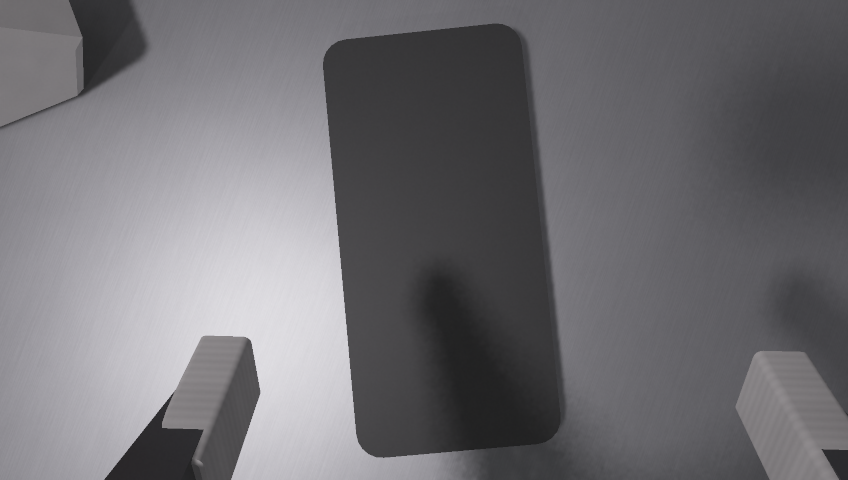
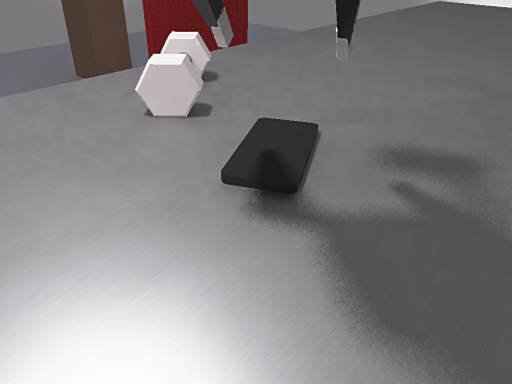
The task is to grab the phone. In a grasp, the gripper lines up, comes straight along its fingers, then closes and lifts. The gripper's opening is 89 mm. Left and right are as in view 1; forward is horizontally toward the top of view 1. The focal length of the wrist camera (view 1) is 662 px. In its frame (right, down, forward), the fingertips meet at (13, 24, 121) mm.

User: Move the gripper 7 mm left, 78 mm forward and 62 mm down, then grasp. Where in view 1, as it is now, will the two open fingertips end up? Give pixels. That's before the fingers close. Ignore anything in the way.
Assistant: (295, 58) and (611, 62)

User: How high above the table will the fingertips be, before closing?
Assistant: 47 mm

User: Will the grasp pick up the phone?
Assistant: No.
